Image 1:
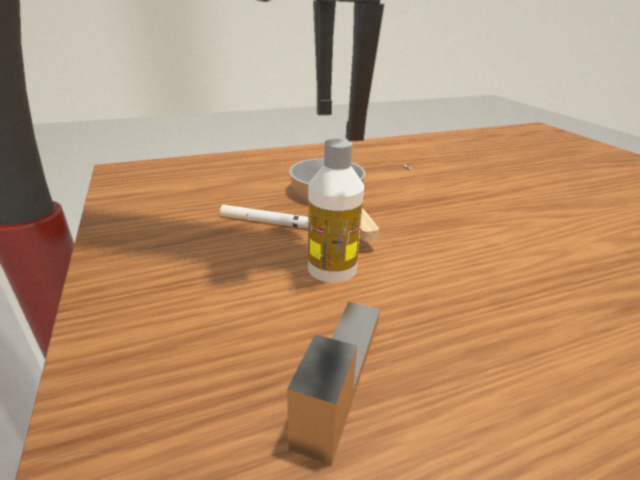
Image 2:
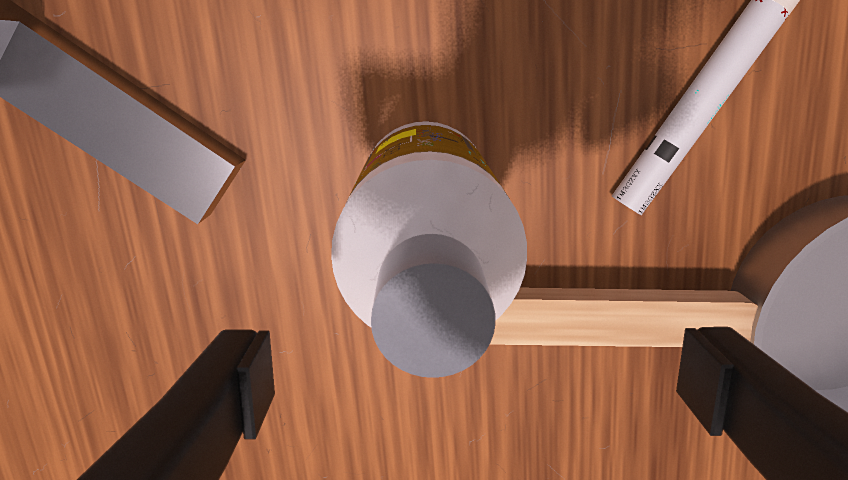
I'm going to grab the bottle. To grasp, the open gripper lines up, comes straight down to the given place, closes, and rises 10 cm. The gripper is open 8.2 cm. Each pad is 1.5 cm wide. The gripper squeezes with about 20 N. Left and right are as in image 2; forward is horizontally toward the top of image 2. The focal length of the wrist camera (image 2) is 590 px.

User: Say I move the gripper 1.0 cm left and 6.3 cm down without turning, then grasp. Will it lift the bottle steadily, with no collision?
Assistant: Yes.

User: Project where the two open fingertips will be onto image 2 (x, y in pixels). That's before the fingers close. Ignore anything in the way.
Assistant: [288, 260] and [559, 259]

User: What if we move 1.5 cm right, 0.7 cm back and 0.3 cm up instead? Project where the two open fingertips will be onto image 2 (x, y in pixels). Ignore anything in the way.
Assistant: [349, 397] and [756, 394]

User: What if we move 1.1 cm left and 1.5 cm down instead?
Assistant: [239, 329] and [601, 327]

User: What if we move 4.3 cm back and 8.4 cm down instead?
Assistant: [337, 354] and [565, 353]

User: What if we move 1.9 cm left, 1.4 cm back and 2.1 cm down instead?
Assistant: [219, 371] and [558, 369]

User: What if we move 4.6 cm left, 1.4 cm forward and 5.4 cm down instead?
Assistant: [151, 222] and [443, 221]

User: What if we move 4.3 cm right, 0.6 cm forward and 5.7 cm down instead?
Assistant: [463, 245] and [744, 244]
